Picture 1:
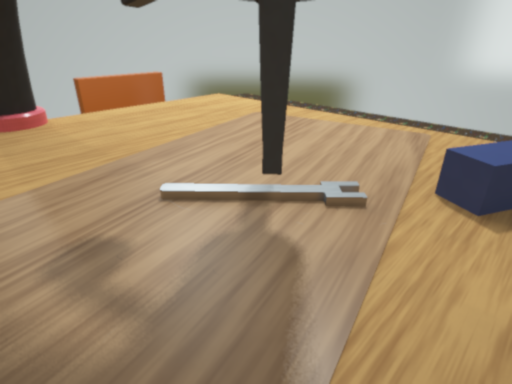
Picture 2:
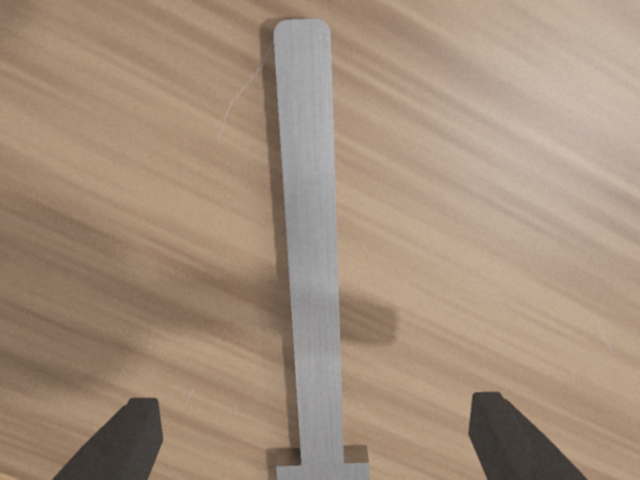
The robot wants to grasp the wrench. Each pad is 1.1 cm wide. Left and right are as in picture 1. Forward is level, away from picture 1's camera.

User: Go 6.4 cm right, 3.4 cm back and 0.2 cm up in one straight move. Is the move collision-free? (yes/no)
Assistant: yes
